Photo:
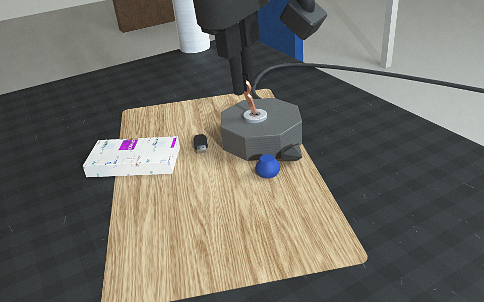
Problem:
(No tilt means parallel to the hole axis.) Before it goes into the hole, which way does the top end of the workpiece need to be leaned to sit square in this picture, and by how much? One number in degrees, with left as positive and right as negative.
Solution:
-15°
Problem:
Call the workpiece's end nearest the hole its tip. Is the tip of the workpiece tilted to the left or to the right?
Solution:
The tip is tilted to the right.
